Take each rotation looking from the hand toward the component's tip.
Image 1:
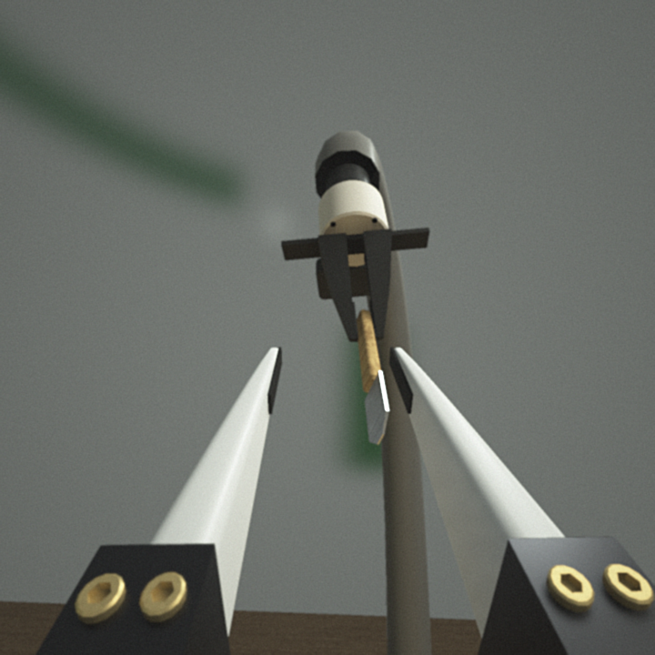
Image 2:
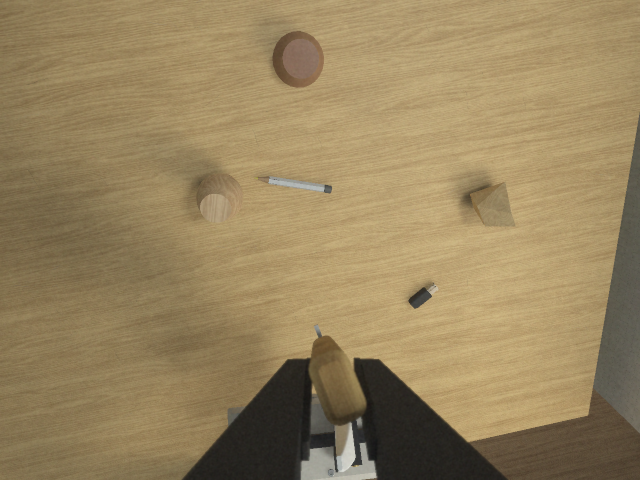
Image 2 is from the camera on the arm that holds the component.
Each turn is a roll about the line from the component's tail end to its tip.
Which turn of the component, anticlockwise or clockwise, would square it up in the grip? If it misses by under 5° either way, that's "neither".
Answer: Clockwise
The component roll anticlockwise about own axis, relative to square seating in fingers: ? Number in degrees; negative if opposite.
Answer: +22
